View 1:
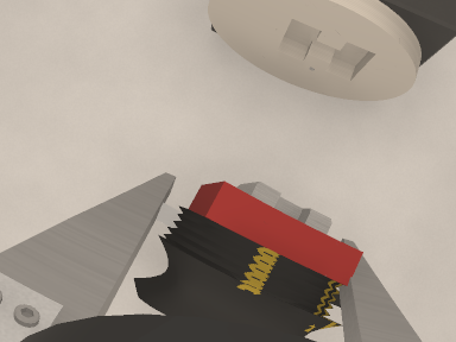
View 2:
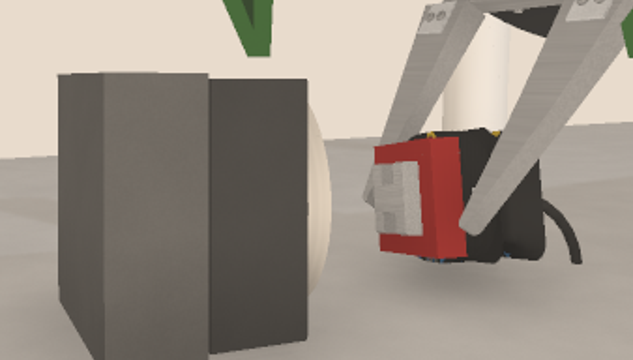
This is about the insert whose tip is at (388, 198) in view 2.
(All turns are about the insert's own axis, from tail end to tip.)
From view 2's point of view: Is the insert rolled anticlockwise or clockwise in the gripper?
Anticlockwise

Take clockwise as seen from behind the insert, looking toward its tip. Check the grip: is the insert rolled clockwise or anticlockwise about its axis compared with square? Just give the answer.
Clockwise
